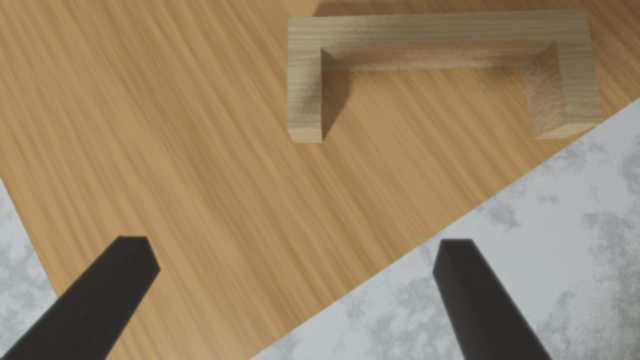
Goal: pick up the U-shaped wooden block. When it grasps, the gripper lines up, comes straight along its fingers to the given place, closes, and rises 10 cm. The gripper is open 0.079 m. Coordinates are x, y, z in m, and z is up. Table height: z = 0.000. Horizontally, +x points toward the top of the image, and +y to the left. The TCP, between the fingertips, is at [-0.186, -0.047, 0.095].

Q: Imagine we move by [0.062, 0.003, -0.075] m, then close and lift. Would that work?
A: Yes.

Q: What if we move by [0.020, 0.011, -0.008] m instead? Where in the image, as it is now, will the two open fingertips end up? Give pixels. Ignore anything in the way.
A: [141, 189] and [388, 190]

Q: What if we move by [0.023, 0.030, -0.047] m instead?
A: [152, 192] and [326, 192]

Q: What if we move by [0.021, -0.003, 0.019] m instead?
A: [127, 169] and [476, 169]

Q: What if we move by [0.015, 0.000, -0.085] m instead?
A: [242, 213] and [381, 213]
